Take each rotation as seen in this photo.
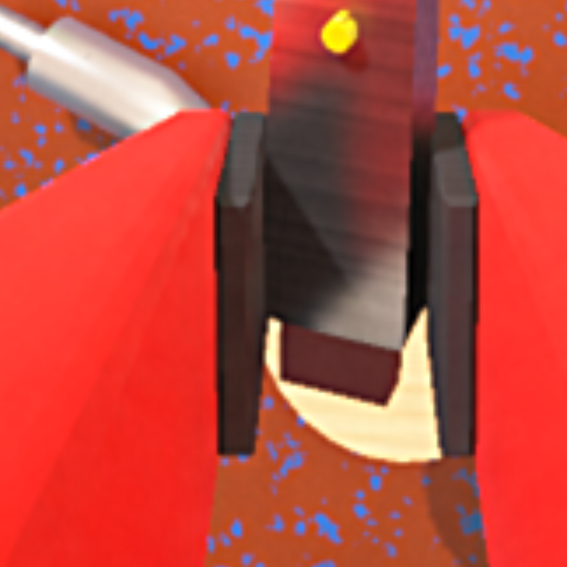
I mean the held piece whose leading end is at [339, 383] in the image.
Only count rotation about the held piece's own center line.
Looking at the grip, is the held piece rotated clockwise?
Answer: yes
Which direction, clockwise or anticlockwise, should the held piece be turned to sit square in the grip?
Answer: anticlockwise
